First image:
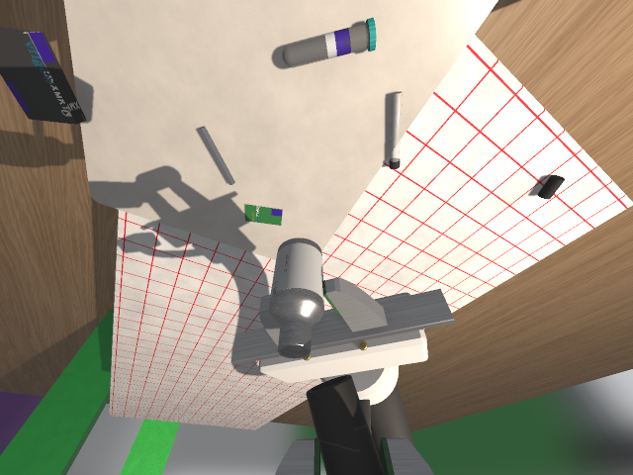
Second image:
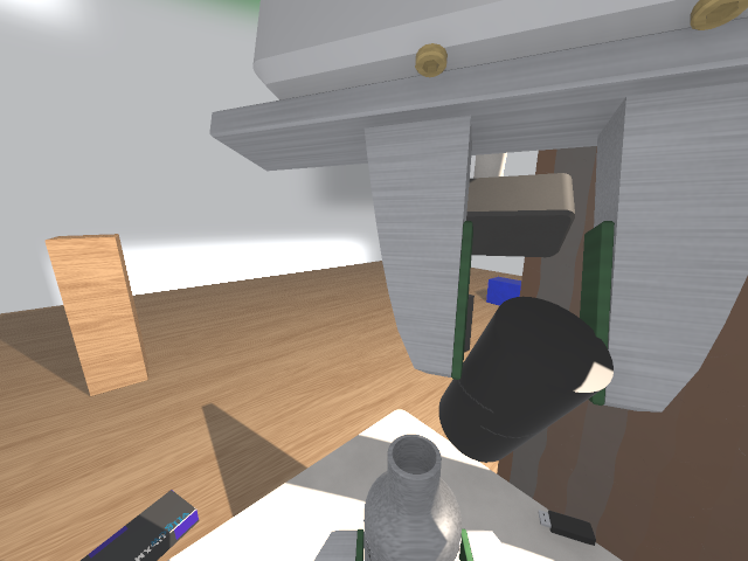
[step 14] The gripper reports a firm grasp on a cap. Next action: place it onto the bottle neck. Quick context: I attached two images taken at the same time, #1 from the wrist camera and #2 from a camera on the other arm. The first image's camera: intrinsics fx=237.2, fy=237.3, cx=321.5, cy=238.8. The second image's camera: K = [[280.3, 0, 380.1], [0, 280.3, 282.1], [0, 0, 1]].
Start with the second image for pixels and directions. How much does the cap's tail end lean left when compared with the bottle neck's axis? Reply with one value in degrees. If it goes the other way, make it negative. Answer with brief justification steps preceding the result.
Leading end at (475, 419)
20 mm back along its center line: (519, 371)
If it were straight, that would be at (484, 333)
The difference has a component of 30.8 px right
At about 6.05 px/mm, that's 30.8 / 6.05 = 5.1 mm
Its tail end leans asin(5.1 / 20) = 15° that way, so its leading end points left
Answer: -15
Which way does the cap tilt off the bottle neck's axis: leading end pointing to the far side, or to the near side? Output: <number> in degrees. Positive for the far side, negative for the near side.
25
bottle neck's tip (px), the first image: (294, 352)
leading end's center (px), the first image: (328, 383)
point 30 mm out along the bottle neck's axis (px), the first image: (287, 461)
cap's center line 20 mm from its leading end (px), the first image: (350, 457)
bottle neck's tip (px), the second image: (414, 454)
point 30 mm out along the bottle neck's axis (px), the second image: (418, 335)
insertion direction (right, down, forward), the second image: [0.00, 0.96, 0.27]
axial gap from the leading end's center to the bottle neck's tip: 11.5 mm
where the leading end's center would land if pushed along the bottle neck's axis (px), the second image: (470, 462)
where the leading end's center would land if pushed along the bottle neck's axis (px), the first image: (327, 348)
